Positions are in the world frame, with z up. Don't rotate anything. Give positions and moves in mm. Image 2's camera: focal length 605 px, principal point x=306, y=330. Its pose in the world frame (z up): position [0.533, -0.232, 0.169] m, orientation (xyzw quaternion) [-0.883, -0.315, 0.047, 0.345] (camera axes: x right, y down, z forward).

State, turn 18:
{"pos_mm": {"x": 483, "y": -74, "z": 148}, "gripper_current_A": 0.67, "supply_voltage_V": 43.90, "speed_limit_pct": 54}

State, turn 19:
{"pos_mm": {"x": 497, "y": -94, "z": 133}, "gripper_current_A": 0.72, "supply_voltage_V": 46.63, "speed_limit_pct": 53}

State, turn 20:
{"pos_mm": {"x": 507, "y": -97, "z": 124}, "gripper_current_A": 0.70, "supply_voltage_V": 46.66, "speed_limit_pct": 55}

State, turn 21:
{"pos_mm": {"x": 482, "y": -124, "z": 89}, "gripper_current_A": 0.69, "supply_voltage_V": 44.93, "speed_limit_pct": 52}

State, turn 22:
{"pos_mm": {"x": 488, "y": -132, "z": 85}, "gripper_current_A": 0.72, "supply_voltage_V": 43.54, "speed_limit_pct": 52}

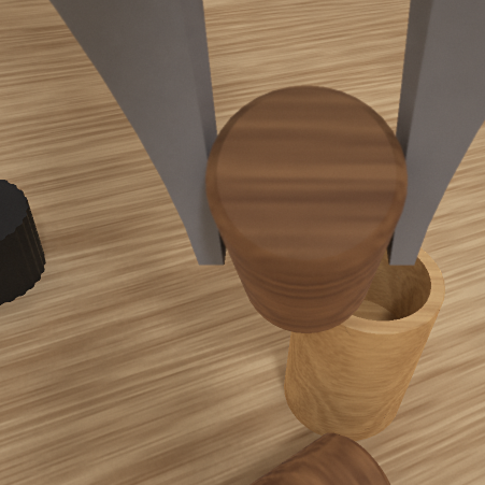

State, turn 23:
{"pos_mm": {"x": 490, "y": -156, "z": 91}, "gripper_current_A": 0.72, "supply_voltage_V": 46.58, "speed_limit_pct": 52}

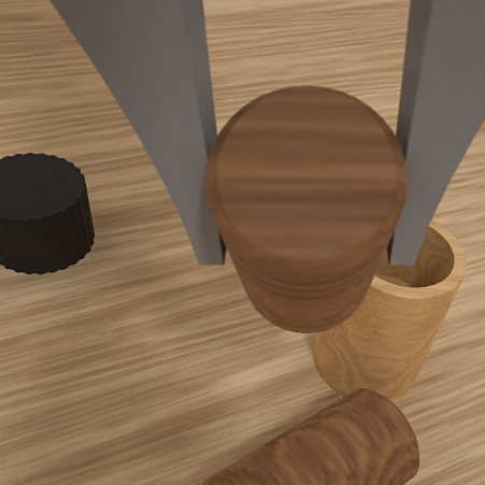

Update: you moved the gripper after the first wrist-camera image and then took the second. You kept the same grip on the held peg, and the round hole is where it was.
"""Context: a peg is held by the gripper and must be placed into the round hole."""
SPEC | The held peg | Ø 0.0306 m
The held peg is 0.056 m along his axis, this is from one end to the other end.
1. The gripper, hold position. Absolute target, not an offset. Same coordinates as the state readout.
{"x": 490, "y": -156, "z": 91}
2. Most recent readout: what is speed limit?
52%
